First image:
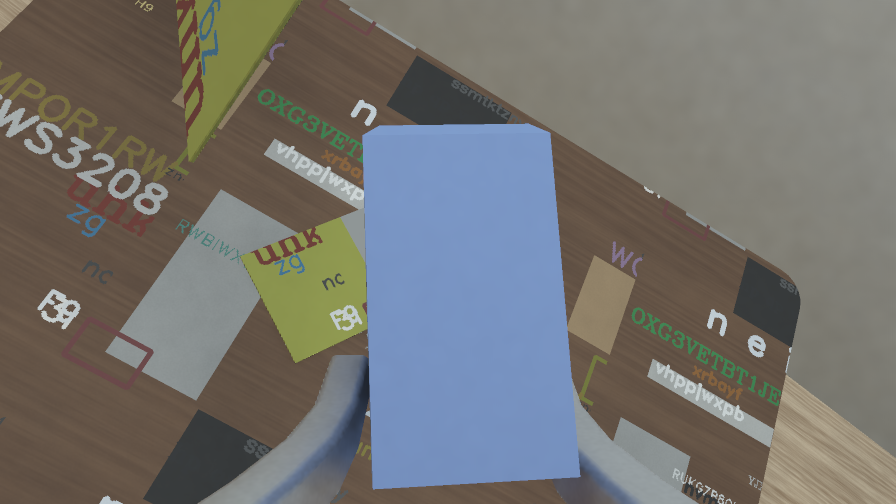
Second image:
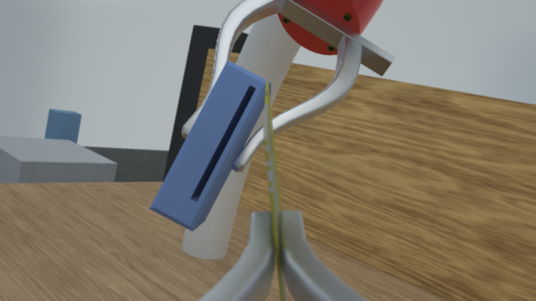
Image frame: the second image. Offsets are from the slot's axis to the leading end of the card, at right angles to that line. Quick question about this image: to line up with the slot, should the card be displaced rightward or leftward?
It should be displaced leftward.

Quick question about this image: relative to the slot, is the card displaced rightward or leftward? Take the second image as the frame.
It's displaced rightward.

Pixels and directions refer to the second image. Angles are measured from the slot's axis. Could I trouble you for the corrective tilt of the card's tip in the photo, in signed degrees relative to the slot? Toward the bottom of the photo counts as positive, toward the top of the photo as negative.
+17.0°

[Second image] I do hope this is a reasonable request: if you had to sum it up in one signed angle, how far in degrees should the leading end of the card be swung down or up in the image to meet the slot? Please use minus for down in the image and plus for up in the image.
-17.0°

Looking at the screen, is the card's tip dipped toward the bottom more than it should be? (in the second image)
No

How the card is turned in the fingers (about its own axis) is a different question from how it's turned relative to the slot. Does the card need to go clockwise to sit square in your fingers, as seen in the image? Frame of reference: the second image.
Yes

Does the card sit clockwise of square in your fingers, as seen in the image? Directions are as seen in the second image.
No

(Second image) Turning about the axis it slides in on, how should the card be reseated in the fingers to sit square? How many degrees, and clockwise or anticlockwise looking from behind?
3.5 degrees clockwise

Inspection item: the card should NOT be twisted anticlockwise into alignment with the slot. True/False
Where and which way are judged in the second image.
True

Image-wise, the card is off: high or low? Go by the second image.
Low
